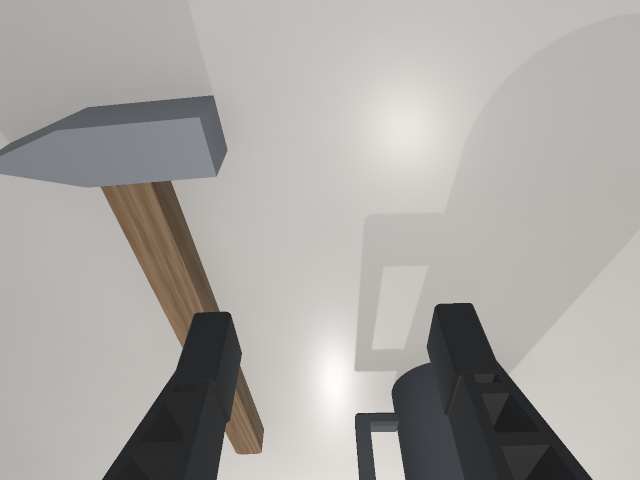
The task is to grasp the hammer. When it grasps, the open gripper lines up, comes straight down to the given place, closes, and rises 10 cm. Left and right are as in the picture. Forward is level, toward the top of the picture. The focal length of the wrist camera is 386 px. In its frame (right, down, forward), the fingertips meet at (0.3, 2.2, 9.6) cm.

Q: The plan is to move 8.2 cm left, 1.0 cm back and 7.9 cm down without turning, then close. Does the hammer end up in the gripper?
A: Yes.

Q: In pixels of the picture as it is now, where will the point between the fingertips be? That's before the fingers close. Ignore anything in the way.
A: (134, 198)

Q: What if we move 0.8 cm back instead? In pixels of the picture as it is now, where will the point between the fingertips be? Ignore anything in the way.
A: (332, 350)

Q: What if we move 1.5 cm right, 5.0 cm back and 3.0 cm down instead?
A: (366, 350)

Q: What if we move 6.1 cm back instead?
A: (329, 443)

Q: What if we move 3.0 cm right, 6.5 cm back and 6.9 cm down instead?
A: (386, 301)

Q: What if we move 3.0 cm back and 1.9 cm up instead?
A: (332, 462)

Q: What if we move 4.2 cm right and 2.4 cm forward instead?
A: (534, 255)

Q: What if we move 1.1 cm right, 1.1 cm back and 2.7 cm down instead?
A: (363, 284)
